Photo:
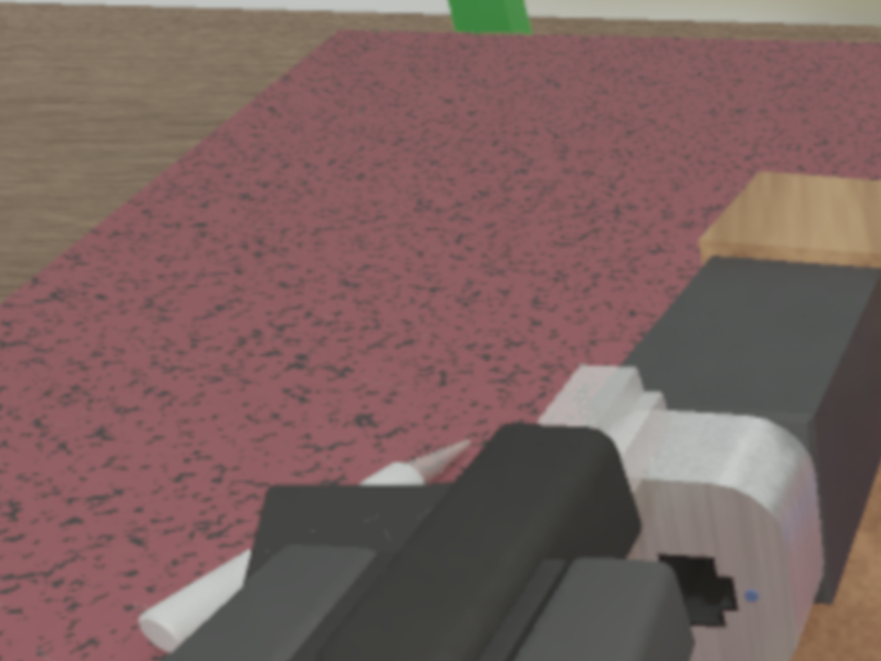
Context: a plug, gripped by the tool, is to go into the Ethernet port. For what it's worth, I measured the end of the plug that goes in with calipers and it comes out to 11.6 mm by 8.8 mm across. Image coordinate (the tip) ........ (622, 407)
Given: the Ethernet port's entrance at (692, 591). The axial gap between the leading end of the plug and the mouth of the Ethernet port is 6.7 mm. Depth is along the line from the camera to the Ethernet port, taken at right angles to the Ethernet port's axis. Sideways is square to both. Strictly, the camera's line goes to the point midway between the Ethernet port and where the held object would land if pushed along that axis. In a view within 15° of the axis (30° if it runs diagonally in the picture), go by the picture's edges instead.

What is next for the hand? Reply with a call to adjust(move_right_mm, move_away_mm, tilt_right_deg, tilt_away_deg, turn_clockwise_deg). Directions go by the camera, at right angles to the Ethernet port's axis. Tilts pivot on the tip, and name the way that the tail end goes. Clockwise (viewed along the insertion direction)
adjust(19.3, 27.1, -2, -5, 2)
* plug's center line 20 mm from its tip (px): (554, 508)
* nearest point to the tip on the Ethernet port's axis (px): (678, 620)
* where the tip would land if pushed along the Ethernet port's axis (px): (641, 382)
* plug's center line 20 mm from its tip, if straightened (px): (554, 495)
